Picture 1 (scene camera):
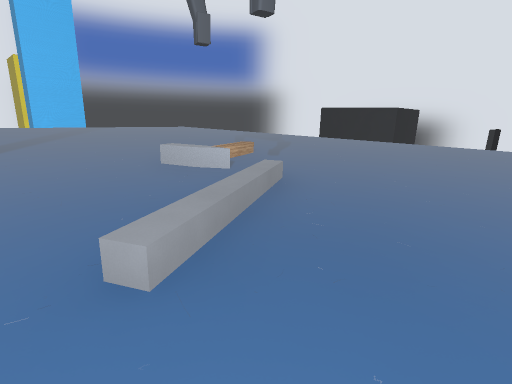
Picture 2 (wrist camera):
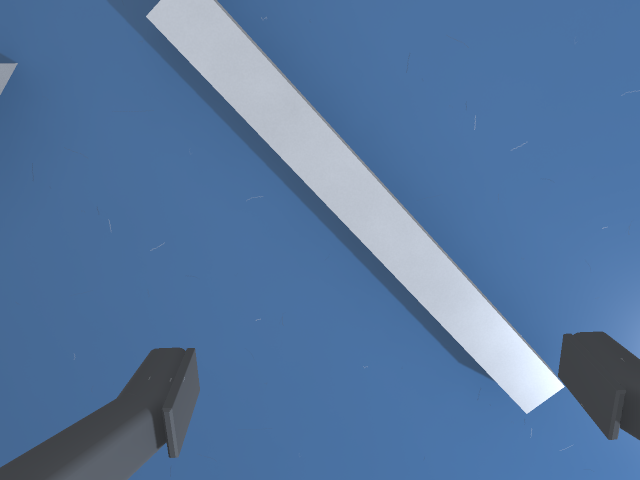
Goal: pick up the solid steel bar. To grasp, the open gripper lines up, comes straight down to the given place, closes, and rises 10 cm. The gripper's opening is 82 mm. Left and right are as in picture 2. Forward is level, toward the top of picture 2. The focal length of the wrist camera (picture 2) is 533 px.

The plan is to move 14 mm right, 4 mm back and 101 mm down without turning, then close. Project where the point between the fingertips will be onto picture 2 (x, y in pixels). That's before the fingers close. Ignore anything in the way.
(382, 236)

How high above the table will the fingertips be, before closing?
21 mm

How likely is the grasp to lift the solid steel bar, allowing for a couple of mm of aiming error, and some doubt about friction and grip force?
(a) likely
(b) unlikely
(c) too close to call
b

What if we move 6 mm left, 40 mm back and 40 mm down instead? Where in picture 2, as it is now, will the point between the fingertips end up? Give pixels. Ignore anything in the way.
(340, 404)

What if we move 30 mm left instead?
(248, 363)
